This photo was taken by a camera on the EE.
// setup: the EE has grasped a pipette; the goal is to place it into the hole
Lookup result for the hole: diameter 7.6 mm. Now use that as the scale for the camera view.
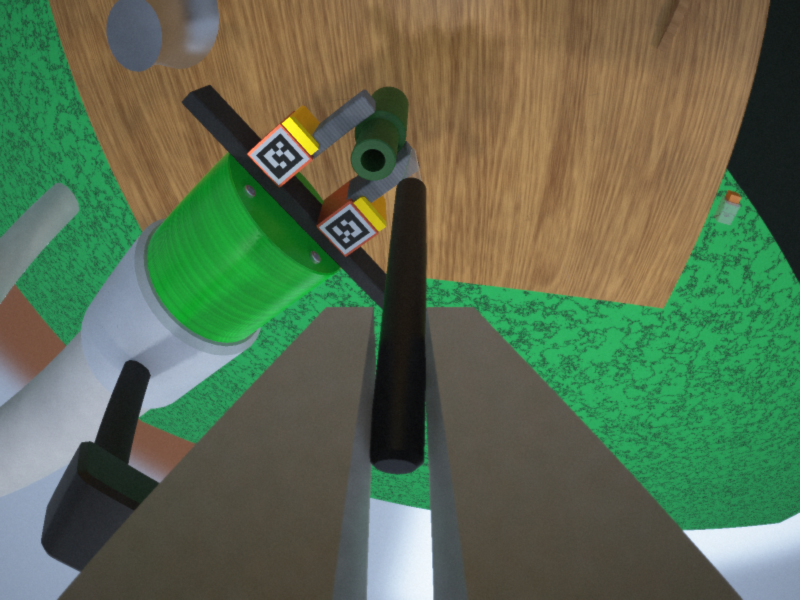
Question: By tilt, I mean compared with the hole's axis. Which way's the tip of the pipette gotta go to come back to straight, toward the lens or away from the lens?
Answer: Away
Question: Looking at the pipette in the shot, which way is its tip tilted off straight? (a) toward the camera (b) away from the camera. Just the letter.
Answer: a
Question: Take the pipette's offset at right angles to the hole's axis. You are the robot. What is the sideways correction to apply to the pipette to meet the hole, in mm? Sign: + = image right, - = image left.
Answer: -12 mm
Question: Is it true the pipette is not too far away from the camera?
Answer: Yes
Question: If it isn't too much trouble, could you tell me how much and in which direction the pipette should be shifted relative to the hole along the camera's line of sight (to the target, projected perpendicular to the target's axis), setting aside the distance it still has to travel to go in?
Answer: 5 mm away from the camera
